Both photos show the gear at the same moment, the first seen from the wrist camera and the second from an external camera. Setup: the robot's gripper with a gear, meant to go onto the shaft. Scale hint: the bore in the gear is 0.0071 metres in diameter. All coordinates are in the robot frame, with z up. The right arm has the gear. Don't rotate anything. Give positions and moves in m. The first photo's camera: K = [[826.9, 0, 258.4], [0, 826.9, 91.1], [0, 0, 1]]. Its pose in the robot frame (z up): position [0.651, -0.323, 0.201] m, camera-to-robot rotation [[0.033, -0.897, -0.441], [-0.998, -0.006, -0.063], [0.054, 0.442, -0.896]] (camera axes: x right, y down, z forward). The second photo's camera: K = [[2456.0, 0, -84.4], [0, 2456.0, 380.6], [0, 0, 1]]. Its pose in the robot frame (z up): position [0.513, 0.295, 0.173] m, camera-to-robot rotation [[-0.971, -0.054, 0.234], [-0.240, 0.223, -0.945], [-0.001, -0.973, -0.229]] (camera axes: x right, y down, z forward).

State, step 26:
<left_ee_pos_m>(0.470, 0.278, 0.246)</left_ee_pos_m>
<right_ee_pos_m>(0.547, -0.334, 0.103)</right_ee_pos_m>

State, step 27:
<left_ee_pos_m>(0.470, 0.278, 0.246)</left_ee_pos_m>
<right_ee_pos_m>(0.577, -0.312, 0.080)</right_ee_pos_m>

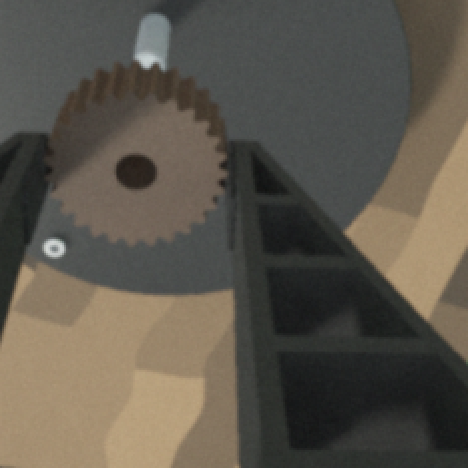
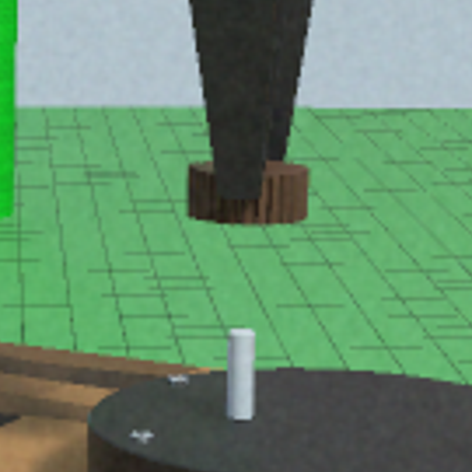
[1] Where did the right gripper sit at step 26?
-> (0.547, -0.334, 0.103)
